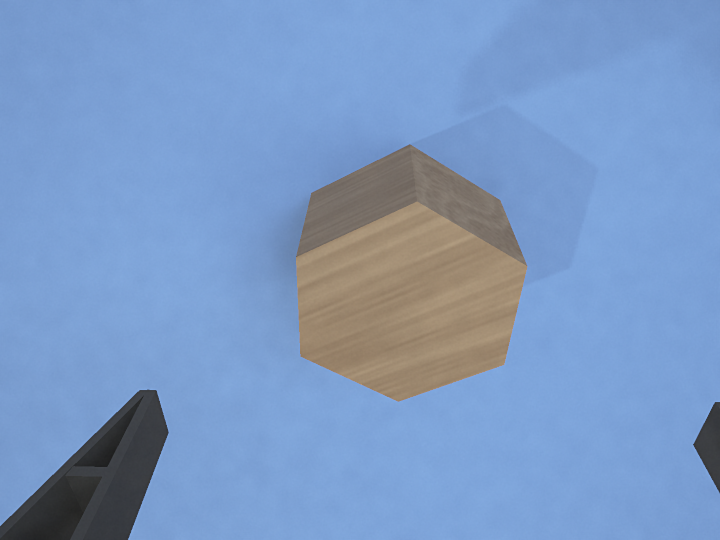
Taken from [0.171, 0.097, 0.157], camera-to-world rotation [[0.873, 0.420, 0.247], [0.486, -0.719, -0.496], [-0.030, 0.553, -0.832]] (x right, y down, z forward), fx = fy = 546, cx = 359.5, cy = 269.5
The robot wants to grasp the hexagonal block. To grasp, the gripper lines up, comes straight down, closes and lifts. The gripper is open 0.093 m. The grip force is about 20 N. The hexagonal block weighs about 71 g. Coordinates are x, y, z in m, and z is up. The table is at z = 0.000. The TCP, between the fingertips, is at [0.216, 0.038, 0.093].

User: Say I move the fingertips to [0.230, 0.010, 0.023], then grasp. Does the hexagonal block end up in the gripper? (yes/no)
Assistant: yes

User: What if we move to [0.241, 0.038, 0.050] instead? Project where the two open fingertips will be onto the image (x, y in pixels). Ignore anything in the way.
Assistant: [313, 317] and [691, 324]

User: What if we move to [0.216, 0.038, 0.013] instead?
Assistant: [251, 204] and [568, 208]

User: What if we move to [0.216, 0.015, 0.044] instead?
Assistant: [196, 321] and [544, 328]

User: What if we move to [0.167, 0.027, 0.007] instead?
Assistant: [88, 151] and [406, 154]

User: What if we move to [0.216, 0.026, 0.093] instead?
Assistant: [142, 450] and [649, 463]

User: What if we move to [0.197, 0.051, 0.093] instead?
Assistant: [69, 316] and [683, 327]
